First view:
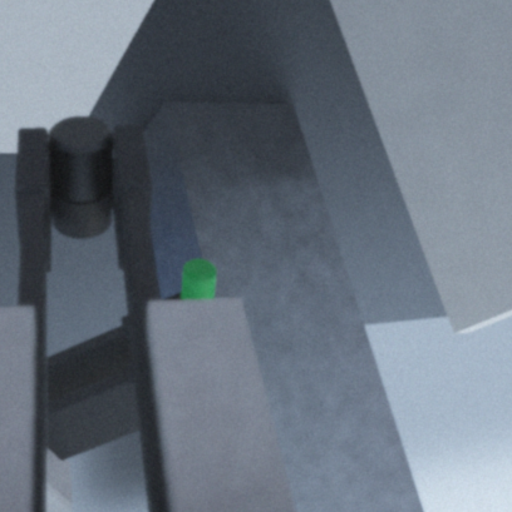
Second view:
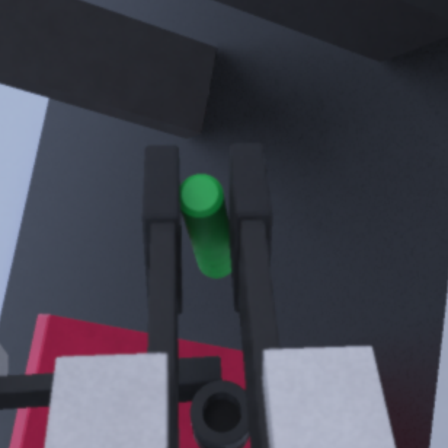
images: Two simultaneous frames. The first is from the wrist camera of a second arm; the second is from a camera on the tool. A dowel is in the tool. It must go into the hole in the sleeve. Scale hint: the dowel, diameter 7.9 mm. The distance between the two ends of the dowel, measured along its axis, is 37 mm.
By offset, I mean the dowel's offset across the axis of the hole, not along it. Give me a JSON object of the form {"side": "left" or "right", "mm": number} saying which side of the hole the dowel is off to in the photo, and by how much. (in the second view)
{"side": "left", "mm": 1.2}
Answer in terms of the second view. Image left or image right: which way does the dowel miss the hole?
Image left
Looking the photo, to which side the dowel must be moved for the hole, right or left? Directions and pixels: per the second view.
Right
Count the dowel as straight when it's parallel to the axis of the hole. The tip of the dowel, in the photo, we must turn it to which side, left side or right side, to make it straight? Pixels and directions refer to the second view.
left
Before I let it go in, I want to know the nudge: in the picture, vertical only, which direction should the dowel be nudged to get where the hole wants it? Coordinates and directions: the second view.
Down
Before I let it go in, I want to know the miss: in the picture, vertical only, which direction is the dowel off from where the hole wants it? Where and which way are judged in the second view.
Up
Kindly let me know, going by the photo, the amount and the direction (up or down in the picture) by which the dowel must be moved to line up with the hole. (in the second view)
Down, 27.9 mm
